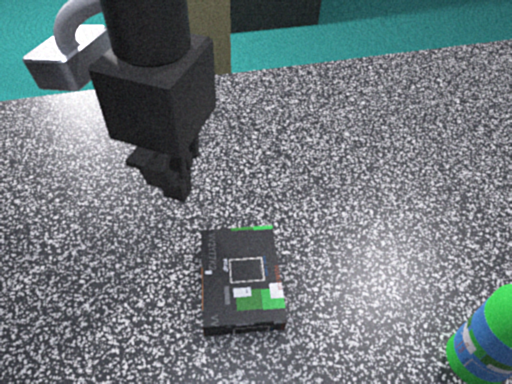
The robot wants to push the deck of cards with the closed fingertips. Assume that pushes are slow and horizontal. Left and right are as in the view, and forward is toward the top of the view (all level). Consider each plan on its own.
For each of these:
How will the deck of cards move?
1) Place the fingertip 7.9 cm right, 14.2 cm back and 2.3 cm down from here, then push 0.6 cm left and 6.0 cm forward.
It slides, and turns counterclockwise by about 15° (seen from above).
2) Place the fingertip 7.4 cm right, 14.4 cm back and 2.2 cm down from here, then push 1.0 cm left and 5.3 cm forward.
It slides along with almost no turn.
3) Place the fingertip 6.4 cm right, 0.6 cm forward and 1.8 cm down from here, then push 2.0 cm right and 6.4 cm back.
It slides, and turns clockwise by about 35° (seen from above).
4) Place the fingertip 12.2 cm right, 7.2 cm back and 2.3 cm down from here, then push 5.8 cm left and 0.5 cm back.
It slides, and turns clockwise by about 25° (seen from above).
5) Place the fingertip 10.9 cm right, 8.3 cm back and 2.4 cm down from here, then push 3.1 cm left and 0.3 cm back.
It slides, and turns clockwise by about 20° (seen from above).
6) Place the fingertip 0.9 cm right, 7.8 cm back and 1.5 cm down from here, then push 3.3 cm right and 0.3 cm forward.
It slides along with almost no turn.
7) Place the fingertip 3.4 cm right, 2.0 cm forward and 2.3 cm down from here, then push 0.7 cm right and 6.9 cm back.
It slides, and turns counterclockwise by about 10° (seen from above).
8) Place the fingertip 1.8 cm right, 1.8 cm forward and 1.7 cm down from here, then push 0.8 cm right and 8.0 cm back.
It slides, and turns counterclockwise by about 30° (seen from above).
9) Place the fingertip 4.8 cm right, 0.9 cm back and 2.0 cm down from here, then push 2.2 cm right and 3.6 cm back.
It slides, and turns clockwise by about 20° (seen from above).
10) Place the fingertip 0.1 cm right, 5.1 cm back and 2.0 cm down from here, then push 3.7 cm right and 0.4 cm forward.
It slides, and turns clockwise by about 20° (seen from above).
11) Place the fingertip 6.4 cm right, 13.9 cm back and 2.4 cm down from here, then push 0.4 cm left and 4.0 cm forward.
It slides along with almost no turn.
